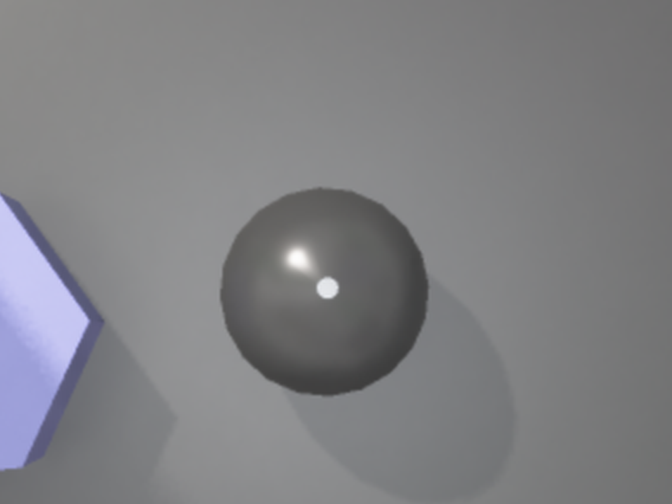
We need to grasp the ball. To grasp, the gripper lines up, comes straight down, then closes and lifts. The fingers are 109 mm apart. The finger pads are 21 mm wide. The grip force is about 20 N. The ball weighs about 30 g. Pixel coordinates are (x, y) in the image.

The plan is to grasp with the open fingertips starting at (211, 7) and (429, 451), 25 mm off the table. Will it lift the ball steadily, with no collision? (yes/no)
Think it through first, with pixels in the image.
Way in: clear.
The fingers overlap it by 21 mm from their tips.
Width at the pads: 44 mm
Once gripped, the pads press on it about 10° from head-on.
Weight: about 30 g
Center of mass: (324, 291), 5 mm horizontally from the middle of where it's gripped
The pads can hold that.
Answer: yes
